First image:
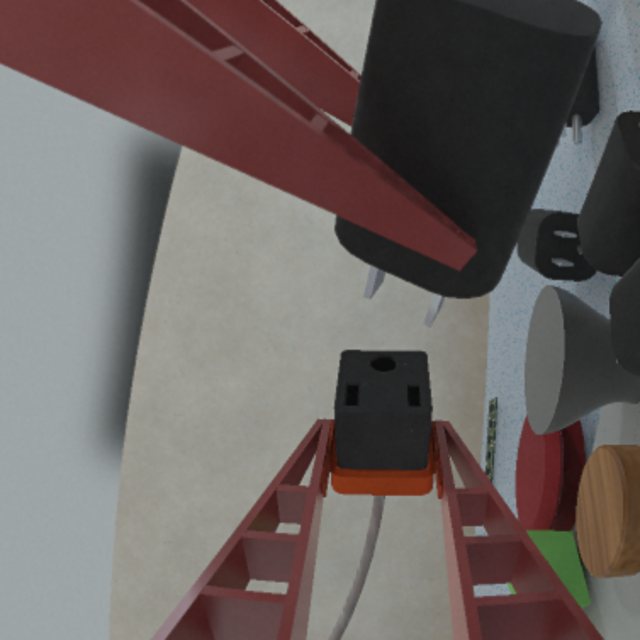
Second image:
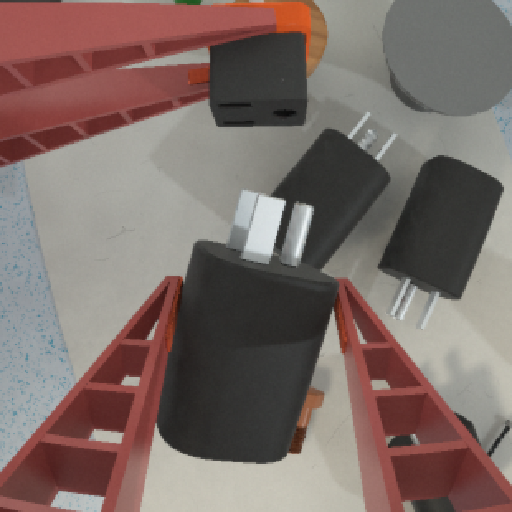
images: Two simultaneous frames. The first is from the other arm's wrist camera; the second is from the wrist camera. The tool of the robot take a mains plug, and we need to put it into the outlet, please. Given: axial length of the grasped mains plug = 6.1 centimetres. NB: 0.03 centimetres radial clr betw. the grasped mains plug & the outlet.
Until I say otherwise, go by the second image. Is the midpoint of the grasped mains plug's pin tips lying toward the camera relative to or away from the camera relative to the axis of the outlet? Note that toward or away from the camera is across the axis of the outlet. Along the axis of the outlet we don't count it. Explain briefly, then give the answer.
The second image: leading end at (282, 198), outlet at (259, 114)
The first image: leading end at (412, 288), outlet at (383, 379)
Let g be the gap along the axis, d the offset away from the second image's camera, and s the offset to the right in the second image
s ≈ 5.1 mm
In the second image it looks 19.8 mm out along the axis: 0.95 g + 0.32 d - 0.01 s = 19.8
In the first image it looks 5.5 mm across the axis (right is positive): 1.0 d + 0.01 s = 5.5
Solving: g = 19.1 mm, d = 5.4 mm
Final answer: Away

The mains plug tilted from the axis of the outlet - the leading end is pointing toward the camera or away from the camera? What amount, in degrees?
11 degrees toward

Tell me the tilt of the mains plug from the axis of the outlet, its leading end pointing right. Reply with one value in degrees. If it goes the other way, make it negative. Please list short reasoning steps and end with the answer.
Leading end at (282, 198)
50 mm back along its center line: (228, 394)
If it were straight, that would be at (284, 412)
The difference has a component of 57.4 px left
At about 4.28 px/mm, that's 57.4 / 4.28 = 13.4 mm
Its rear end leans asin(13.4 / 50) = 16° that way, so its leading end points right
Final answer: 16

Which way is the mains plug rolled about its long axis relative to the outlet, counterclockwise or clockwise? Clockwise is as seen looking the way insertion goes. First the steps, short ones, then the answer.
Across its leading end, its midline runs from (250, 190) to (313, 206)
Matched to the outlet, that would run from (248, 189) to (316, 207)
So it's rolled about 22° clockwise
Final answer: Clockwise

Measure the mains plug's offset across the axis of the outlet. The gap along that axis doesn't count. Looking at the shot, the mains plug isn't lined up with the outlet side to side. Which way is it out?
Right

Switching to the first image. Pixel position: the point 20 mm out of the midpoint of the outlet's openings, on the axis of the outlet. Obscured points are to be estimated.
(384, 296)

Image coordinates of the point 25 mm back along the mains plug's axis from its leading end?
(443, 187)

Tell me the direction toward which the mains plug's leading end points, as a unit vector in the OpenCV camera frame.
[-0.19, 0.76, 0.62]

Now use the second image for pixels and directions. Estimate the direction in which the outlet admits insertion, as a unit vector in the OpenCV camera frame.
[-0.01, -0.95, 0.31]

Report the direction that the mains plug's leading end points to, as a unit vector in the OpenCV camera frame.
[0.26, -0.96, 0.11]

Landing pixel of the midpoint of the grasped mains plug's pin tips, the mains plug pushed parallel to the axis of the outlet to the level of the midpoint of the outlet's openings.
(280, 120)

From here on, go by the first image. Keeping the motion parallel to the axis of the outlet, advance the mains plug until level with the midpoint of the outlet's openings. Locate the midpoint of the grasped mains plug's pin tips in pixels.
(408, 365)
